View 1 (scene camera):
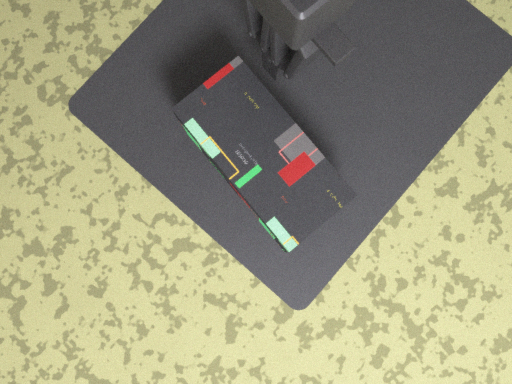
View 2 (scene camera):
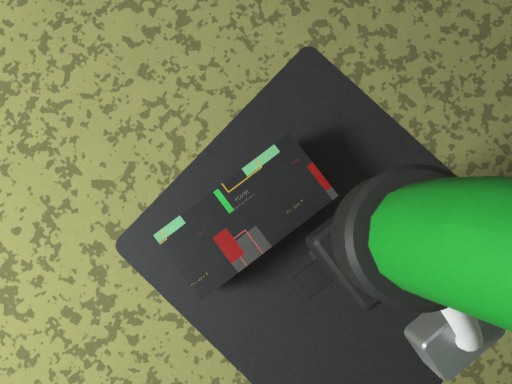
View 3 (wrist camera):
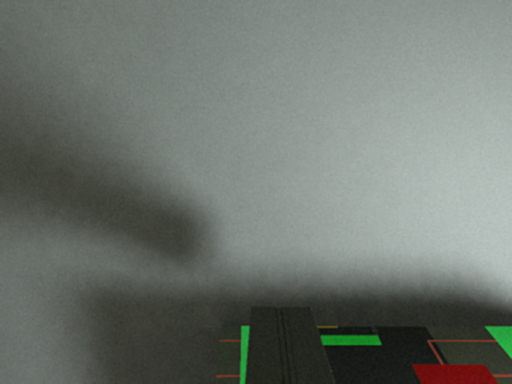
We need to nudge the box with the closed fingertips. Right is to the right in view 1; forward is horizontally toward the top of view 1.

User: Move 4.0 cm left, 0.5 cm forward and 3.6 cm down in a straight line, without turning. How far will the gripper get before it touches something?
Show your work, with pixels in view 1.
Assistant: Path of the gripper's tip: [278, 66] to [233, 75]
Height above the table: 3.5 cm to -0.1 cm
After 2.5 cm, a finger hits the box at [248, 67].
Answer: About 2.5 cm
